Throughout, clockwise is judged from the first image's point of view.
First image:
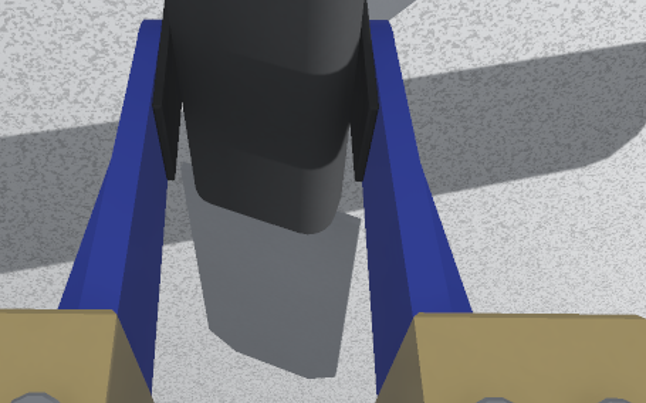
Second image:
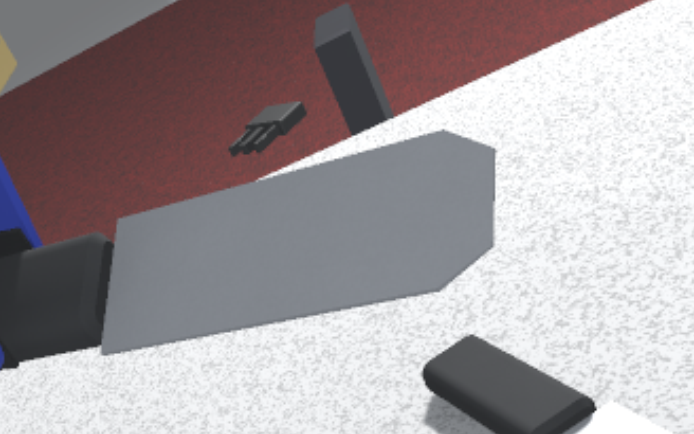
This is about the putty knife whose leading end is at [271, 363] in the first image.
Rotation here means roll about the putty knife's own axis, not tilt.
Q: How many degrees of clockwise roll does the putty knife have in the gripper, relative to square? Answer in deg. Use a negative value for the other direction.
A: 20
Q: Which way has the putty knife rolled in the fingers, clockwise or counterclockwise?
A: Clockwise
